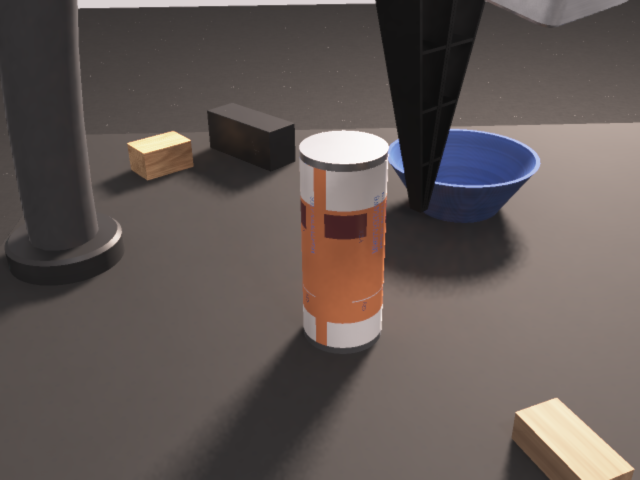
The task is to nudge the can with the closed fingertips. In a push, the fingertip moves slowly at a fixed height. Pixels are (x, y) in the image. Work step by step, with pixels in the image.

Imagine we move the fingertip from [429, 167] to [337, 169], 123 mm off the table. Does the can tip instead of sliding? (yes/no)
Center of mass: [343, 244]
The push is 123 mm up, and the edge of the base is 26 mm past the center of mass.
Tipping takes table friction over about 0.2, and most tables have more.
Answer: yes
